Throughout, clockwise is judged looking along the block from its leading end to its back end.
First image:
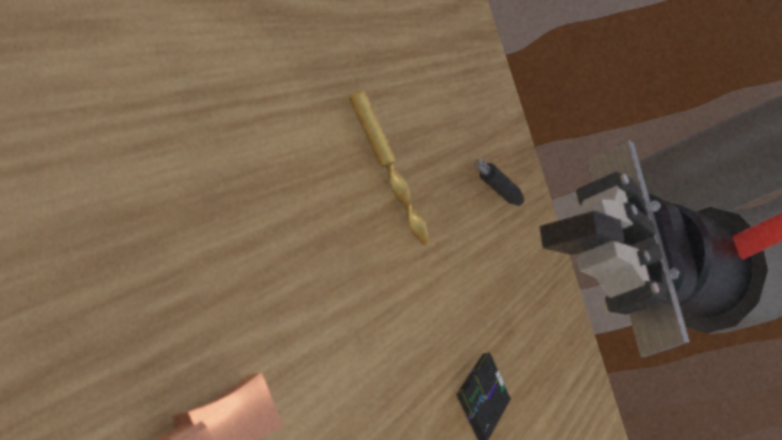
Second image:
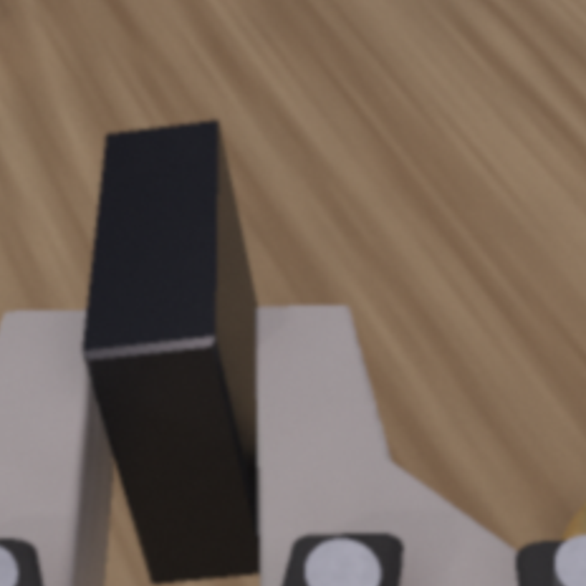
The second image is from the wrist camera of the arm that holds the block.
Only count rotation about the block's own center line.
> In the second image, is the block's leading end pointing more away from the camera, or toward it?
Away
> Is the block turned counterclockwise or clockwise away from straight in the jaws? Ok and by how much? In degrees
Clockwise, 7 degrees
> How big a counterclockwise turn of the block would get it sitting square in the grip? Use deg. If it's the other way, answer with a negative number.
7
